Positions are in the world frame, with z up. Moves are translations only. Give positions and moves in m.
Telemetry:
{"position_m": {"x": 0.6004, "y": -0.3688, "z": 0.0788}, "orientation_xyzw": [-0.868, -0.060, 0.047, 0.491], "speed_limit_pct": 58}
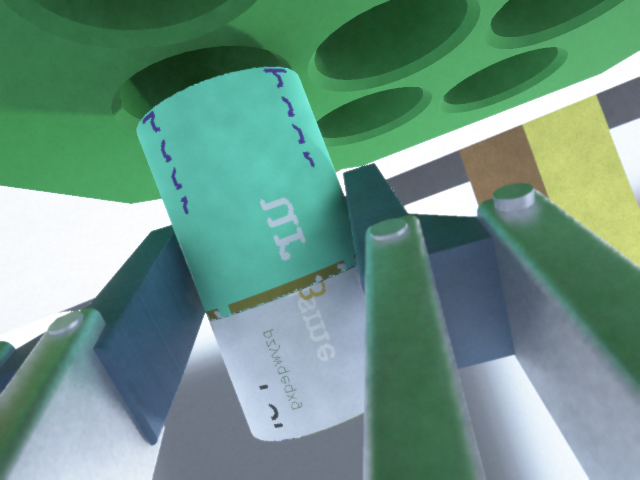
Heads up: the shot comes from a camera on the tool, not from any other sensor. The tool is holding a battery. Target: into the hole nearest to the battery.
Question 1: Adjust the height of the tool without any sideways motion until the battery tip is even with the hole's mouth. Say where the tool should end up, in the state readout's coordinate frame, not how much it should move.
{"x": 0.6004, "y": -0.3688, "z": 0.0733}
